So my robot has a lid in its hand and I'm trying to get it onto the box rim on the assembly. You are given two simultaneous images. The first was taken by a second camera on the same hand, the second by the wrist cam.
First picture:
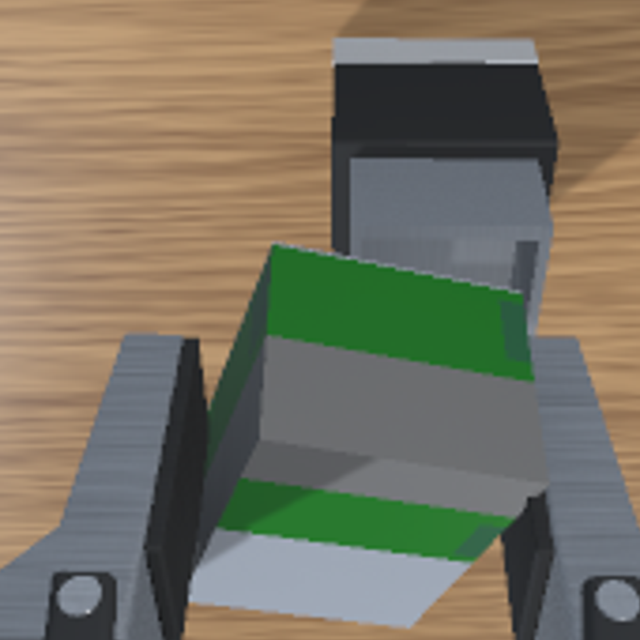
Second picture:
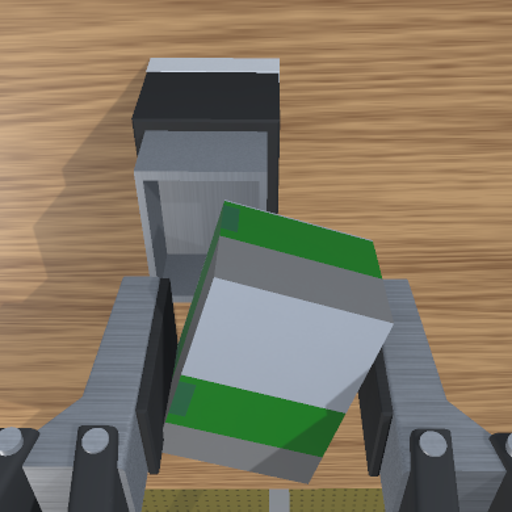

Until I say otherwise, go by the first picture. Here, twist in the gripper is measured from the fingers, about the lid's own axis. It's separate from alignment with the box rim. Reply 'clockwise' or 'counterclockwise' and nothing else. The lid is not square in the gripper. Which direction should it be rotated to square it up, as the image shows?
counterclockwise
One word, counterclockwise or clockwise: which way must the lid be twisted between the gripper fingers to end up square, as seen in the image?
counterclockwise
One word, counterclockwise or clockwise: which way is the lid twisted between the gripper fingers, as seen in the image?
clockwise
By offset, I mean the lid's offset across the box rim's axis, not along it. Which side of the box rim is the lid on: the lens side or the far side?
the lens side
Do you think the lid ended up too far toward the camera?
Yes
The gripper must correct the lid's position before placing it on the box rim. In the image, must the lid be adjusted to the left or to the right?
To the right
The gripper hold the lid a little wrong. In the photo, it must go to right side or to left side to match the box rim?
Right side
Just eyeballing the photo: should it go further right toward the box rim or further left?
It should go further right.
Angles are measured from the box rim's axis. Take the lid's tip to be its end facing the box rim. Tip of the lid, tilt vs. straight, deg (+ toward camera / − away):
9°
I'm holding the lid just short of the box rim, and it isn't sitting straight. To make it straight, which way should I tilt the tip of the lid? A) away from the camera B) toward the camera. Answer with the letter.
A
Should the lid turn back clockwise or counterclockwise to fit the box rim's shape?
counterclockwise
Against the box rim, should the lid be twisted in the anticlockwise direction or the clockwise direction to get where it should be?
anticlockwise
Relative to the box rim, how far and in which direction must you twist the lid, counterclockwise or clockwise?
Twist it 17° counterclockwise.
